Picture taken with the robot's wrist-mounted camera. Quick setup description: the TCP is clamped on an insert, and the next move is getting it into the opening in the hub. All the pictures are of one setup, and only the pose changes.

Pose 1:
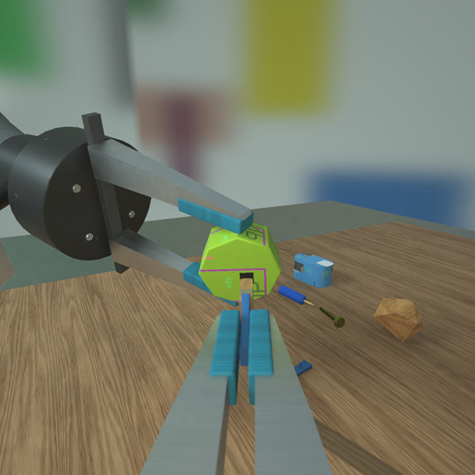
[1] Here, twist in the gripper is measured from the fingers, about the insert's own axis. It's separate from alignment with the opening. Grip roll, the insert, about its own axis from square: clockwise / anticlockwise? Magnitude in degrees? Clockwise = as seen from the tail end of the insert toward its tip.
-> 0°
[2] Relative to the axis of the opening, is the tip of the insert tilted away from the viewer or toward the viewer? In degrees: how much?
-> 0°
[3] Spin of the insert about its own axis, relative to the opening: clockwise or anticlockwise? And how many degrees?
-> 0°
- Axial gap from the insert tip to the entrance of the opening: 3 mm

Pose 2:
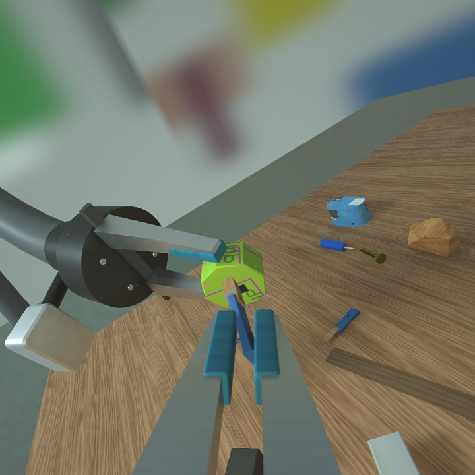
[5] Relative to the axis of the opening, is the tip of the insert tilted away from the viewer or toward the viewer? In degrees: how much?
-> 6° away
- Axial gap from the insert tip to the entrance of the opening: 24 mm

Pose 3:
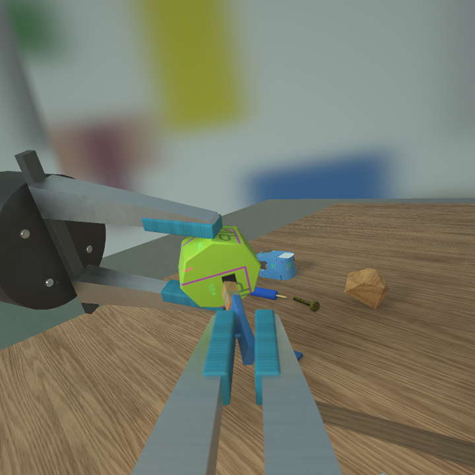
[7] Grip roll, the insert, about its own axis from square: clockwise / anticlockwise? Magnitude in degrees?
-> 17° clockwise
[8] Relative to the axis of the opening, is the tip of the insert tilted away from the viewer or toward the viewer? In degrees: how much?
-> 0°
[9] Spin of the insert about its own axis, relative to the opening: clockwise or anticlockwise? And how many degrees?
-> 24° clockwise
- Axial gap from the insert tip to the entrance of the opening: 2 mm
